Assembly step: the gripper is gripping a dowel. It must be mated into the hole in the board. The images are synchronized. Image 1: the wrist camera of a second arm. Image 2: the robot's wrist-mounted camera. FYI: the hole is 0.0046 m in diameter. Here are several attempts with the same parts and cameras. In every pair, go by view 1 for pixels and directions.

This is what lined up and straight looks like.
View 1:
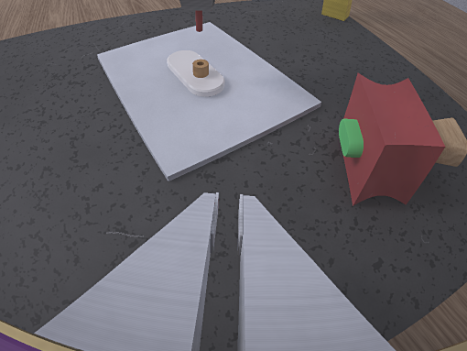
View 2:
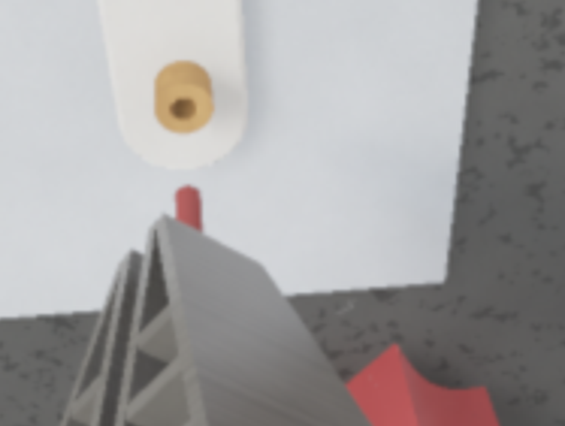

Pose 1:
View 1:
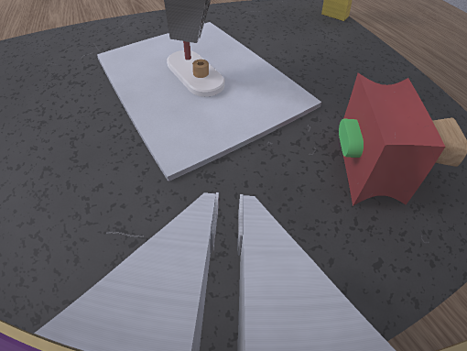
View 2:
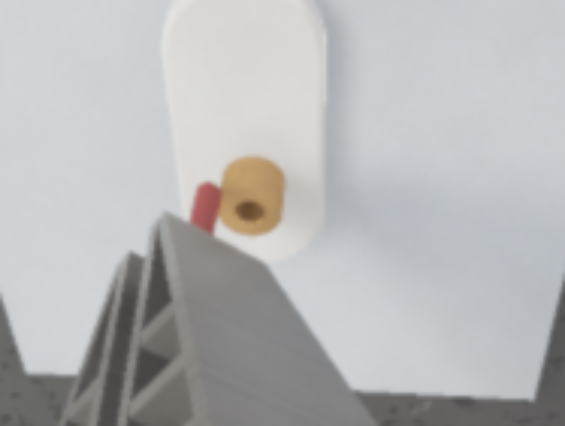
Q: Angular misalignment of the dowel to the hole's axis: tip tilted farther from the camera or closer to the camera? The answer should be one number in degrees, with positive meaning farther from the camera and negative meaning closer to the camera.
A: -1
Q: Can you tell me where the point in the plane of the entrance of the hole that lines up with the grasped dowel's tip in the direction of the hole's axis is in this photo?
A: (188, 61)

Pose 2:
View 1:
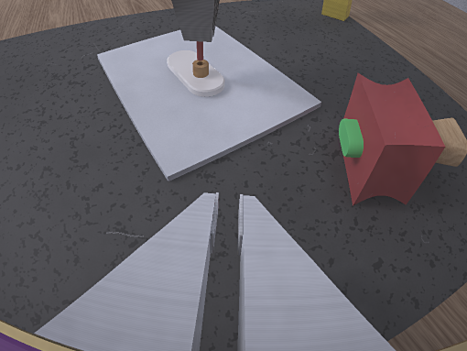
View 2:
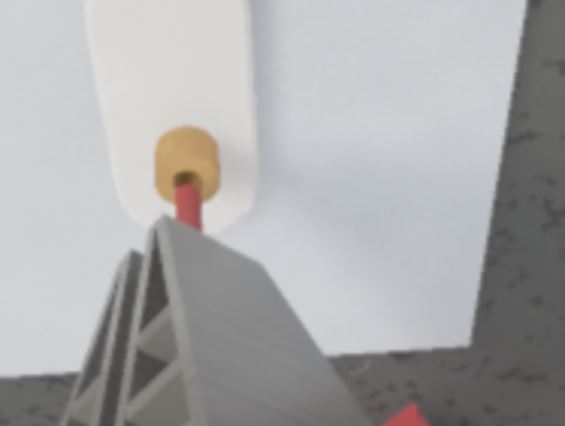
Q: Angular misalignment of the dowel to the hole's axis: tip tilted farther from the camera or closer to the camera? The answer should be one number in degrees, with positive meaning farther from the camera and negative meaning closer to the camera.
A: -2
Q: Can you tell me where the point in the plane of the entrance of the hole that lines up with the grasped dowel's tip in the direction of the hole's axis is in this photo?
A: (200, 63)
